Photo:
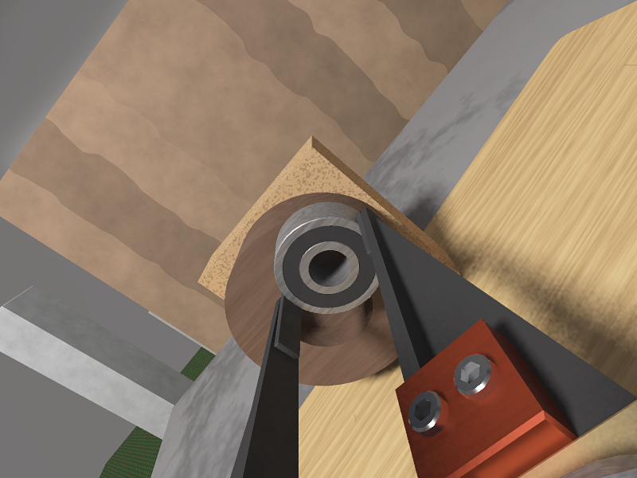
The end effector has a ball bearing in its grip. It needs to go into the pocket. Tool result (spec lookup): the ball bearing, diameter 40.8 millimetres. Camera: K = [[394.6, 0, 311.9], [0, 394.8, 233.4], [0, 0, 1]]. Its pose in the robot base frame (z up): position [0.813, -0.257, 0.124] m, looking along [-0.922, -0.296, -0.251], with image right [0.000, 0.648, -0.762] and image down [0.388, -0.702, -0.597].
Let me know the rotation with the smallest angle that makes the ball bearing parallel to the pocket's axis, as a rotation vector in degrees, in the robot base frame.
[0, -3, 0]
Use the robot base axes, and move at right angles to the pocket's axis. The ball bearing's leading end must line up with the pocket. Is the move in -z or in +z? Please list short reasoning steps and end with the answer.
Move right ≈ -1.8 mm, along [0.00, 0.70, -0.71]
Move away from the camera ≈ 29.7 mm, along [0.00, -0.71, -0.70]
z: -1.8 × -0.71 + 29.7 × -0.7 = -19.5 mm
So: -z
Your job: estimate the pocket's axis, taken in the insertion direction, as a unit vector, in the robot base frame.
[-1.00, 0.00, 0.00]
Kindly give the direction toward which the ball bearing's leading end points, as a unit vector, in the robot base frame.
[-1.00, 0.00, 0.05]
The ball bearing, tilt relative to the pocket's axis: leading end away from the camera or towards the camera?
Towards
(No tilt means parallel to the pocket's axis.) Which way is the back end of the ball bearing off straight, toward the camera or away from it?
Away from the camera, by 2°.
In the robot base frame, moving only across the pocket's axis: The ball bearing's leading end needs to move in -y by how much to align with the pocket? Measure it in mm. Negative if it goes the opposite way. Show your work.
Move right ≈ -1.8 mm, along [0.00, 0.70, -0.71]
Move away from the camera ≈ 29.7 mm, along [0.00, -0.71, -0.70]
y: -1.8 × 0.7 + 29.7 × -0.71 = -22.3 mm
So: 22.3
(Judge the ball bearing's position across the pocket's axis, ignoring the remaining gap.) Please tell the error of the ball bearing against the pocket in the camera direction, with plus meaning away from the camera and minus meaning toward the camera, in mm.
-29.7 mm
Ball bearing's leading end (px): [326, 249]
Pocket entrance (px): [326, 308]
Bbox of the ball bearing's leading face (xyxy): [275, 202, 376, 292]
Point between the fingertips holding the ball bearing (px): [327, 259]
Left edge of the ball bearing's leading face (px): [276, 253]
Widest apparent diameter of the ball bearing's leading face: 101 px
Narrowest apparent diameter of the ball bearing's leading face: 89 px
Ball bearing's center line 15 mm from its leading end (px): [329, 268]
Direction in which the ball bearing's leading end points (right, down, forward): [-0.04, -0.42, 0.91]
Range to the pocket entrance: 17.6 cm
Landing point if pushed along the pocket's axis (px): [326, 247]
